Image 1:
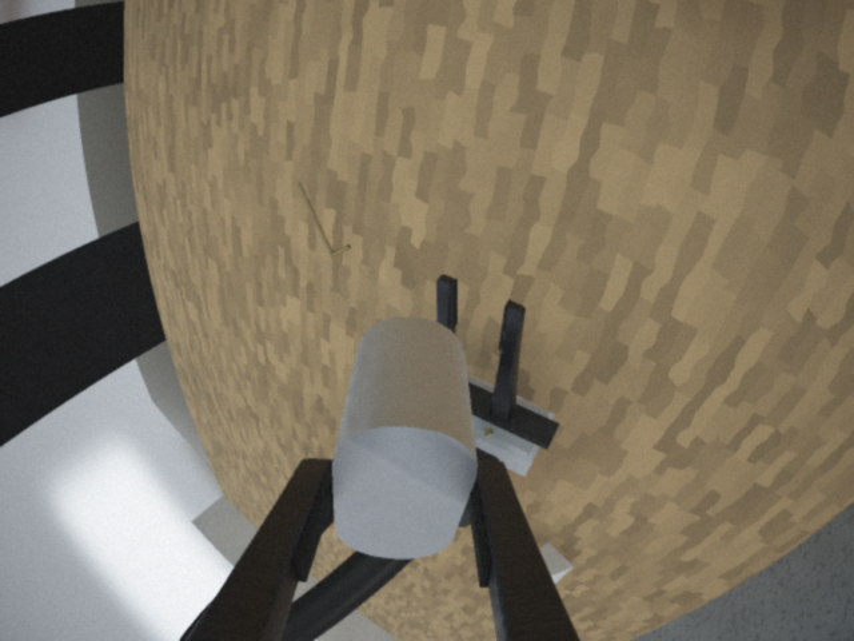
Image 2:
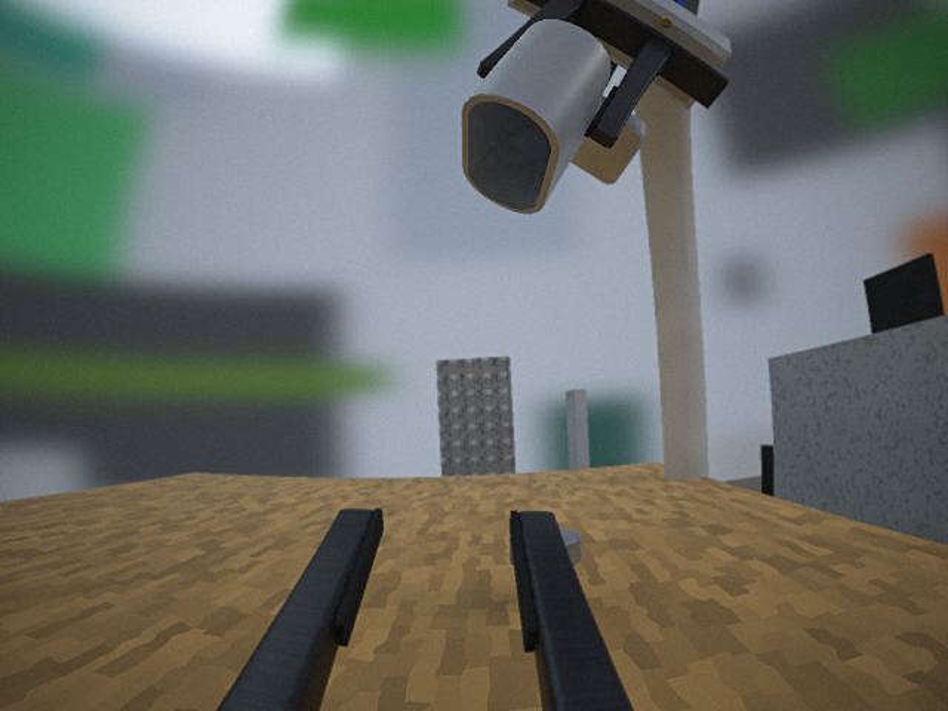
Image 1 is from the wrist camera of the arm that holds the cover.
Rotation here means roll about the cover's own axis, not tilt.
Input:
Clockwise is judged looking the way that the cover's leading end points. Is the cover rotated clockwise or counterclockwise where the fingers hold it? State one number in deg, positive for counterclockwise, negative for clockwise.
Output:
-8
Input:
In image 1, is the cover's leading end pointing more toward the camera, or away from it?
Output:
away
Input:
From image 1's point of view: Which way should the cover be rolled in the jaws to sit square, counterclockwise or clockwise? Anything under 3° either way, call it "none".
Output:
counterclockwise
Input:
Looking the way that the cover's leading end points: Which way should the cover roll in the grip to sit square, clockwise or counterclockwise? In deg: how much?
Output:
8° counterclockwise
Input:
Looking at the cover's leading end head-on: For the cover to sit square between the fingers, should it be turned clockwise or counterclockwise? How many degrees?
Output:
8° clockwise
